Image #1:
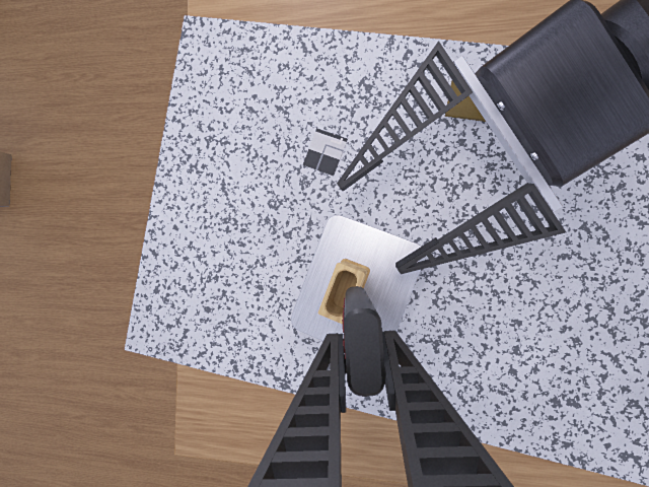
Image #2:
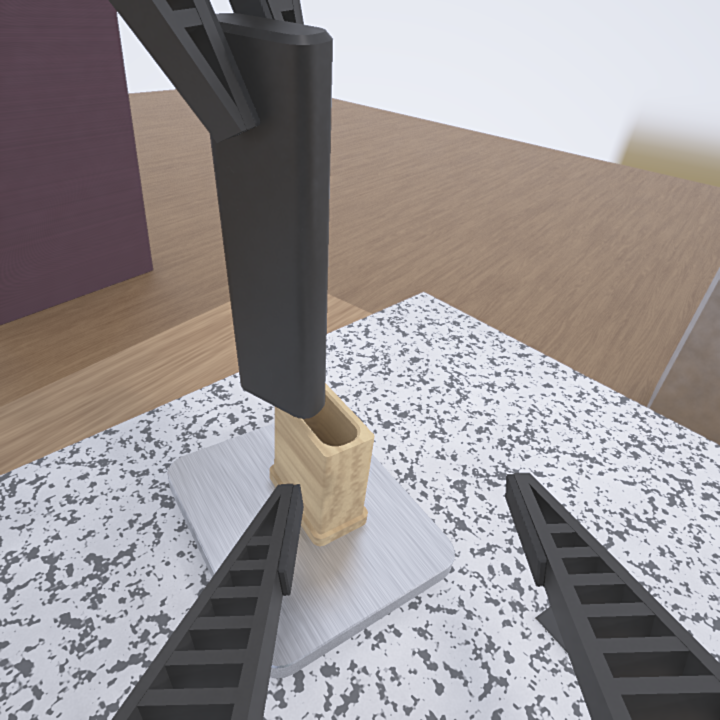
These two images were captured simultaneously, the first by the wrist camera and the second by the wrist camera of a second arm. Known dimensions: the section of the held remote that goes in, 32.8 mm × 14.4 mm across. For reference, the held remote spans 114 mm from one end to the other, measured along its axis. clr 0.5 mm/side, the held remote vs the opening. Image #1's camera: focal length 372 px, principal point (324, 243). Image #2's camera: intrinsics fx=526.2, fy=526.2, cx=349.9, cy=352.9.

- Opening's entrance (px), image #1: (341, 293)
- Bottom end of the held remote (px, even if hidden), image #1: (356, 310)
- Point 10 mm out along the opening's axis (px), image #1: (339, 295)
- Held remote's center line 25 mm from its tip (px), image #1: (357, 316)
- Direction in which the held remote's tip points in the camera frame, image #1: [0.06, 0.04, 1.00]
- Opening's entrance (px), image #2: (322, 413)
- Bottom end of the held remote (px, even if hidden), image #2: (282, 394)
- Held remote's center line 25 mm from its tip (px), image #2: (279, 340)
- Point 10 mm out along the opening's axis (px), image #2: (324, 393)
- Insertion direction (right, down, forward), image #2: [-0.09, 0.82, 0.57]
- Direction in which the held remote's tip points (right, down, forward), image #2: [-0.05, 0.76, 0.65]
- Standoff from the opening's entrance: 11.5 mm
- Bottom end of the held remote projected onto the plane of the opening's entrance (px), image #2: (282, 418)
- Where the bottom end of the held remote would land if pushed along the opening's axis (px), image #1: (358, 307)

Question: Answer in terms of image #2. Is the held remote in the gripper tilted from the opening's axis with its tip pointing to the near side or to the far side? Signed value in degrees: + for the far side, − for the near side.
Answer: 5

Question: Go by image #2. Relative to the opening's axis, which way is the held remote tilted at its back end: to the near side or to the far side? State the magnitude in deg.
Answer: 5 degrees to the near side

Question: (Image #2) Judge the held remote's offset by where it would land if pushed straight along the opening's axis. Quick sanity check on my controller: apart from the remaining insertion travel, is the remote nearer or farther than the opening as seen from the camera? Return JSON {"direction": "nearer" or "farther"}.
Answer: {"direction": "nearer"}

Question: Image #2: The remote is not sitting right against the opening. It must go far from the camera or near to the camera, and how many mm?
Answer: Far from the camera, by 3.5 mm.

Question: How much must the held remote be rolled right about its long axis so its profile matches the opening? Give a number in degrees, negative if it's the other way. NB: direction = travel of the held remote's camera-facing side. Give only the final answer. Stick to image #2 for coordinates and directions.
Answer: -24

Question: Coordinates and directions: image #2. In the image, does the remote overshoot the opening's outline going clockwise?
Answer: No.

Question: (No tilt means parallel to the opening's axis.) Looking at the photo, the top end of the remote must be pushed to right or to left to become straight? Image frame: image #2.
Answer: right

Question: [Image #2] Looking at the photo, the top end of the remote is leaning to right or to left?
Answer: left

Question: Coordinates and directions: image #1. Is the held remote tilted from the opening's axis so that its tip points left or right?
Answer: Left
